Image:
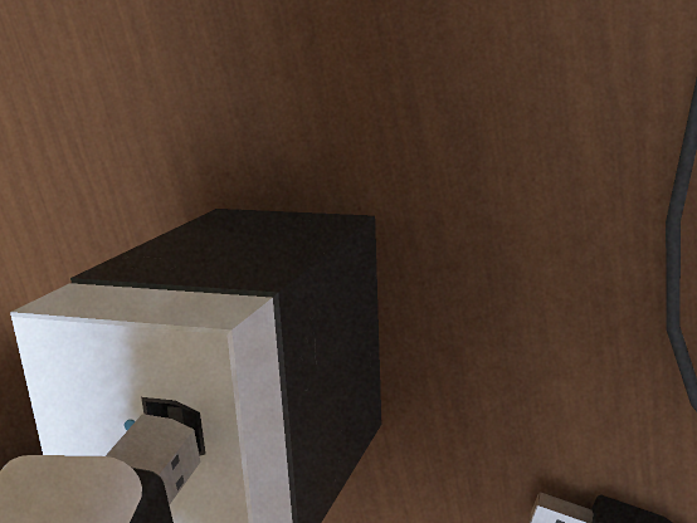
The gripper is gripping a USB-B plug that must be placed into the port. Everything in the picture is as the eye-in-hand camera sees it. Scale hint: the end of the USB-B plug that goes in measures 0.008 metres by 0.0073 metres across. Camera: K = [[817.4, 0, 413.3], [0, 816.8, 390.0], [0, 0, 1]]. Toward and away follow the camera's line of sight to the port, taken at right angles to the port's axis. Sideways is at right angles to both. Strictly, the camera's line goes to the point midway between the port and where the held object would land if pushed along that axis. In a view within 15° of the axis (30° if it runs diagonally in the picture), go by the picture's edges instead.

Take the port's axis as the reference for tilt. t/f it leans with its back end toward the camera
false
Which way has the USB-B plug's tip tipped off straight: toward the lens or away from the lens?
Toward the lens, by 8°.
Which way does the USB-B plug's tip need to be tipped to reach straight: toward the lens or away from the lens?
Away from the lens, by 8°.
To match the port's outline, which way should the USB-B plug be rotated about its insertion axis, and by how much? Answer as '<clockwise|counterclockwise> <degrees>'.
counterclockwise 3
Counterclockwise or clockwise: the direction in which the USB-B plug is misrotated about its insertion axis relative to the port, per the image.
clockwise
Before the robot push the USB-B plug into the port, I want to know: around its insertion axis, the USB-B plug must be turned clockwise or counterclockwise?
Counterclockwise
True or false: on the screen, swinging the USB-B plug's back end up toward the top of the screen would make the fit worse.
False
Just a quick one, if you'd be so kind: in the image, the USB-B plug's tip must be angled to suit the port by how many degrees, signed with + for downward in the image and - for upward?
+7°
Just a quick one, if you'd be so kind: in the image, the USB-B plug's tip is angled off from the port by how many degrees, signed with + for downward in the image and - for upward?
-7°
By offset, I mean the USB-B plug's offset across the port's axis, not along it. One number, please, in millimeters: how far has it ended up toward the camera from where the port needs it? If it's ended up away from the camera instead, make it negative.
+1.5 mm
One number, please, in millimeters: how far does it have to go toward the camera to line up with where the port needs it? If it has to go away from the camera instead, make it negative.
-1.5 mm
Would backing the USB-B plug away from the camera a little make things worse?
No
